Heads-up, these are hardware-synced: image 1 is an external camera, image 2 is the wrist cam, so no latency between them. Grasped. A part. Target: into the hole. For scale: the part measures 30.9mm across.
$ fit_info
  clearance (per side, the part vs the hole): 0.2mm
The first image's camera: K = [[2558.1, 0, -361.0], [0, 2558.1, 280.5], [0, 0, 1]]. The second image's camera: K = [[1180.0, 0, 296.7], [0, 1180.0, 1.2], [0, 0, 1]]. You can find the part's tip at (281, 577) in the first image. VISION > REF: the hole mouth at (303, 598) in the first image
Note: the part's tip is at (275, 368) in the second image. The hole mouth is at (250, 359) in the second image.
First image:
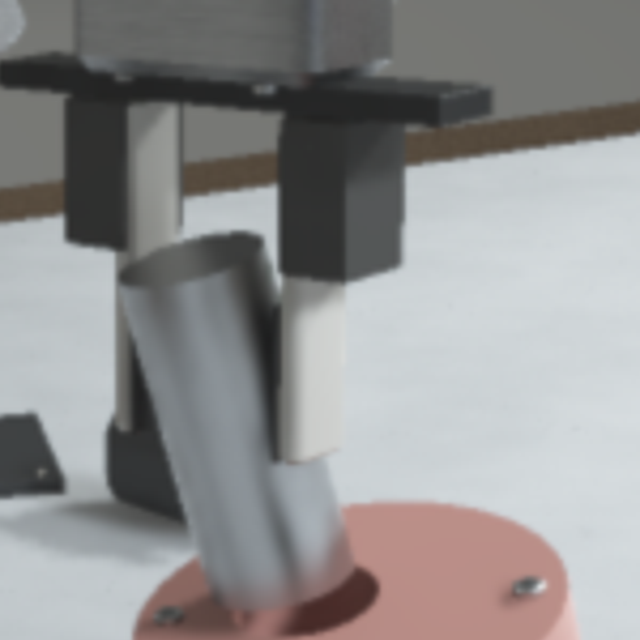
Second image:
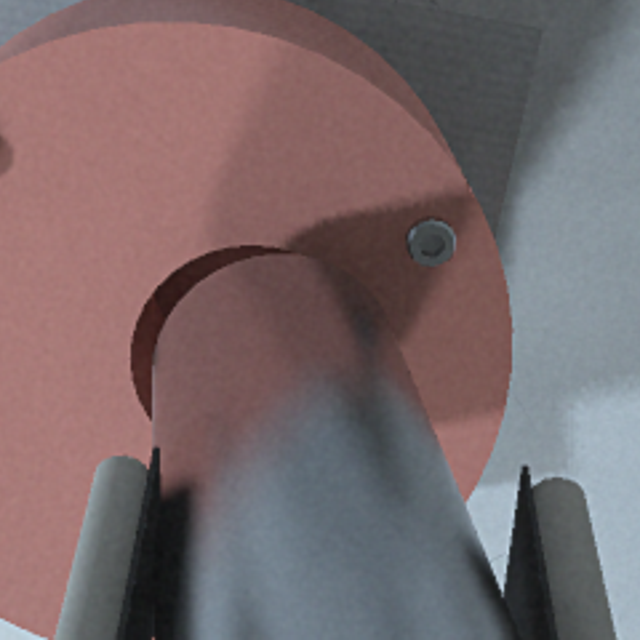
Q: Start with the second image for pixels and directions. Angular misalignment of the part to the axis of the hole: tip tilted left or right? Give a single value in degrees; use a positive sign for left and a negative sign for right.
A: 5
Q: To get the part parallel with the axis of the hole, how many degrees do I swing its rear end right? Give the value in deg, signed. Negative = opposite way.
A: -5
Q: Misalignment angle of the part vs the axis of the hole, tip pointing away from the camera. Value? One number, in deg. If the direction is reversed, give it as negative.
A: -3
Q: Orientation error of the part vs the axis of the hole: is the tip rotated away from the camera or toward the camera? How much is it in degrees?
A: Toward, 3°
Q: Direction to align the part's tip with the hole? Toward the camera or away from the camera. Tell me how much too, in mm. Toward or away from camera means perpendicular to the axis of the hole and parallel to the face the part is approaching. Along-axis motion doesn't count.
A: Away, 1.5 mm
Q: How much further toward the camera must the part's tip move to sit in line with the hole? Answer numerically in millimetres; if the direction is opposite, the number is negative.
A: -1.5
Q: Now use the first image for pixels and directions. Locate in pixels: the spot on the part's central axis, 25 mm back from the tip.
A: (250, 469)
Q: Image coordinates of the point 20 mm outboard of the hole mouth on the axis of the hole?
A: (284, 515)
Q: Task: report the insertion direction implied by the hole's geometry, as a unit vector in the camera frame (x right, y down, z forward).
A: [0.28, 0.90, 0.32]
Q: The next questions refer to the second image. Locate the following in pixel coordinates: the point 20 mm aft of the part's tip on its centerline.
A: (295, 462)
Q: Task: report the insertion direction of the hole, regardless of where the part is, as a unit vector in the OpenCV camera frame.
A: [-0.03, -0.17, 0.98]
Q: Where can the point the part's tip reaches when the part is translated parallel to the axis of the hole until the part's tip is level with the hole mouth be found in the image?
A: (275, 348)
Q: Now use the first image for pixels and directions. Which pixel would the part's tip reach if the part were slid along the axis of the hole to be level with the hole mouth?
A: (286, 599)
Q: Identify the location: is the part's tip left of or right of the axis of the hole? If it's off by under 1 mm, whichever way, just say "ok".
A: Left
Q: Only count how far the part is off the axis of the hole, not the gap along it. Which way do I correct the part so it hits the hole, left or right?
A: right
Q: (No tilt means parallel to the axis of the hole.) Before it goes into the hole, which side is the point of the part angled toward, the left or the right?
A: It's angled toward the right.
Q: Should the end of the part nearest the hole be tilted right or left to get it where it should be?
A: left
